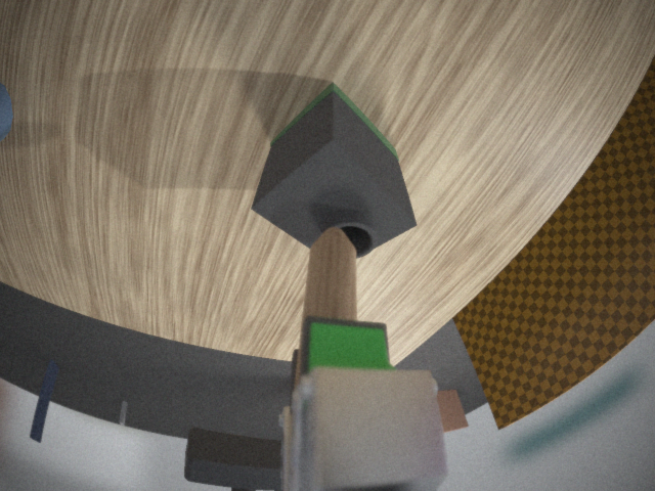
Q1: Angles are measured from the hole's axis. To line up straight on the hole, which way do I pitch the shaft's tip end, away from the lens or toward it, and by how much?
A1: Toward the lens, 3°
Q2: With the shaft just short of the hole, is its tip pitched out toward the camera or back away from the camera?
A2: Back away from the camera
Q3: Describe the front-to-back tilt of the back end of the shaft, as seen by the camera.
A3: Leaning toward the camera
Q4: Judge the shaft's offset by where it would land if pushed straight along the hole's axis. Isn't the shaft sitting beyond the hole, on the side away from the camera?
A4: No
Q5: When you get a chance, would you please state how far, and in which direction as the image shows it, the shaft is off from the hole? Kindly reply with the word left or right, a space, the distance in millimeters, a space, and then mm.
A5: left 6.9 mm
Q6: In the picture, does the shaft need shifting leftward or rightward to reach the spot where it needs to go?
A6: It needs shifting rightward.
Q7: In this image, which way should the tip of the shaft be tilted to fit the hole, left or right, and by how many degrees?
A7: Left, 2 degrees
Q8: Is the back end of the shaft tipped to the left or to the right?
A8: left
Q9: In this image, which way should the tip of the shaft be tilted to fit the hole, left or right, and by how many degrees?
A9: Left, 2 degrees
